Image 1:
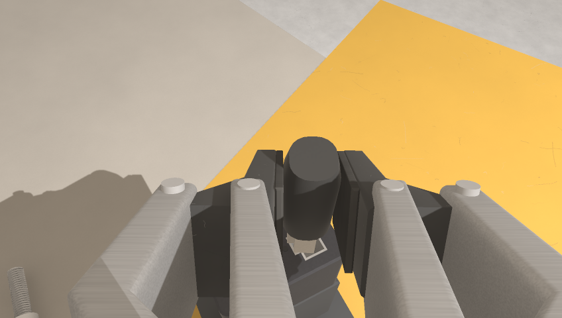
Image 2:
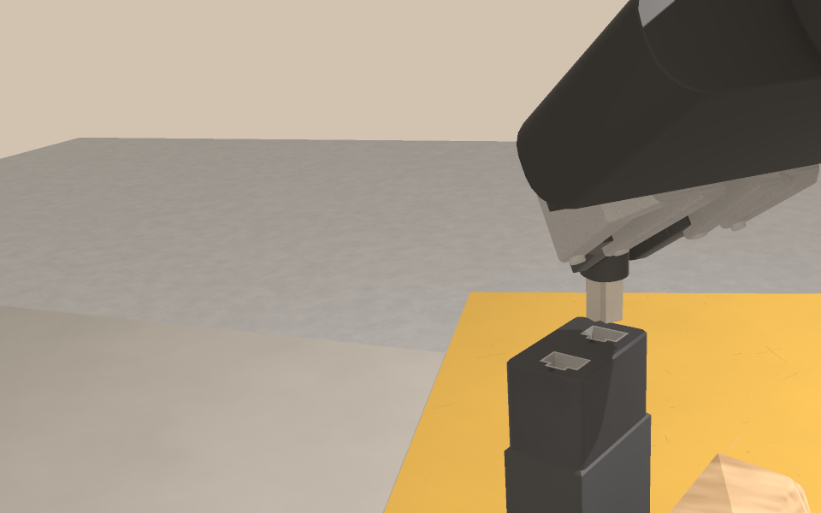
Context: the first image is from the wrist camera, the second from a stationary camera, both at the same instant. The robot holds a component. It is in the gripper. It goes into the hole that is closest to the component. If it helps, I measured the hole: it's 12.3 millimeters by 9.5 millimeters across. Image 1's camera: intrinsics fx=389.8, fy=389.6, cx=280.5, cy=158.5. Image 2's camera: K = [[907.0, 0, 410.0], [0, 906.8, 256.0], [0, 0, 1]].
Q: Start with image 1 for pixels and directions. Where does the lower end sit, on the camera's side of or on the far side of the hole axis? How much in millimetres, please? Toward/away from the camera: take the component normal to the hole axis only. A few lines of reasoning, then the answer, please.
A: Image 1: lower end at [303, 236], hole at [306, 238]
Image 2: lower end at [604, 316], hole at [604, 333]
Let g be the gap along the axis, d the offset away from image 1's camera, and s the offset to the right in image 1
s ≈ -1.3 mm
In image 1 it looks 0.4 mm out along the axis: 0.4 g + 0.92 d + 0.01 s = 0.4
In image 2 it looks 5.7 mm out along the axis: 0.92 g + 0.35 d + 0.16 s = 5.7
Solving: g = 7.5 mm, d = -2.8 mm
So: Camera's side, 2.8 mm

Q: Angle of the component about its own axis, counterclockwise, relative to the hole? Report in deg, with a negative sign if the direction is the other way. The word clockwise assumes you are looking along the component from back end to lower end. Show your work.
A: Across its lower end, its midline runs from [290, 236] to [316, 236]
Matched to the hole, that would run from [291, 242] to [314, 231]
So it's rolled about 27° clockwise
So: -27

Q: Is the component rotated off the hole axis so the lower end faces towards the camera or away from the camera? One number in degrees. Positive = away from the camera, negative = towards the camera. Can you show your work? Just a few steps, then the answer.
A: If it were straight, the component would be seen about 24° from end-on
It's seen about 24° from end-on
Its back end leans 24 - 24 = 0°
So: 0

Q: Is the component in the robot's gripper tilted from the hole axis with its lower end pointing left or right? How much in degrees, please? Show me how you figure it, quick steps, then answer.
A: Lower end at [303, 236]
30 mm back along its center line: [309, 192]
If it were straight, that would be at [309, 192]
The difference has a component of 0.0 px left
At about 3.67 px/mm, that's 0.0 / 3.67 = 0.0 mm
Its back end leans asin(0.0 / 30) = 0° that way
So: 0 degrees
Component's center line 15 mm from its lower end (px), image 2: [604, 274]
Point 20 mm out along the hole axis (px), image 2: [604, 278]
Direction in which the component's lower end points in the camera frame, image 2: [0.07, 0.95, 0.30]
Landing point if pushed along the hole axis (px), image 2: [604, 337]
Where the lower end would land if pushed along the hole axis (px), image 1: [302, 245]

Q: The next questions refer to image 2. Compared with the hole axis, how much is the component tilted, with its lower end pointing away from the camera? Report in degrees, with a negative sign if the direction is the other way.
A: 0
